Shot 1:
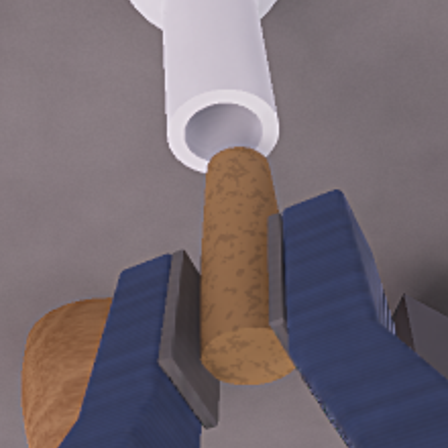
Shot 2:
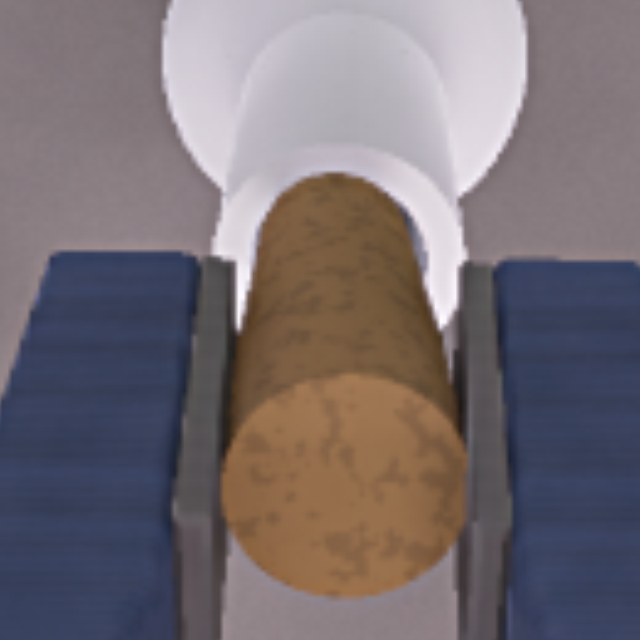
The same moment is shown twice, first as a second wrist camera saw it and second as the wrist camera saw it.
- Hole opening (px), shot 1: (223, 133)
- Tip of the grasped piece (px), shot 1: (237, 170)
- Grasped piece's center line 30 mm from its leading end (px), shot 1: (248, 312)
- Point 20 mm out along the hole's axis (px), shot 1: (232, 218)
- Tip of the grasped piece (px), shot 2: (333, 241)
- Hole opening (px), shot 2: (338, 263)
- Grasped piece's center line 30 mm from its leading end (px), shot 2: (343, 427)
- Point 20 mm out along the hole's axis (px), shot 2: (335, 372)
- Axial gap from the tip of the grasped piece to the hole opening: 5.7 mm
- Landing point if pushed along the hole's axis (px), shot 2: (334, 215)
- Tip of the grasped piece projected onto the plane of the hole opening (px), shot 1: (235, 147)
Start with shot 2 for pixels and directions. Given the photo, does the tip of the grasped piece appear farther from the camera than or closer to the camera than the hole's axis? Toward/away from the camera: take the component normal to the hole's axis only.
Closer
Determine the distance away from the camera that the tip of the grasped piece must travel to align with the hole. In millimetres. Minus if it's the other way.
3.9
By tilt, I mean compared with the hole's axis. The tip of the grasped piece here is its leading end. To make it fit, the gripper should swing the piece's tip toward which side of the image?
Right
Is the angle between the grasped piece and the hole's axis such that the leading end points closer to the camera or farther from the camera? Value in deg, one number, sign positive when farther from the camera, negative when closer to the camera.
-0.7
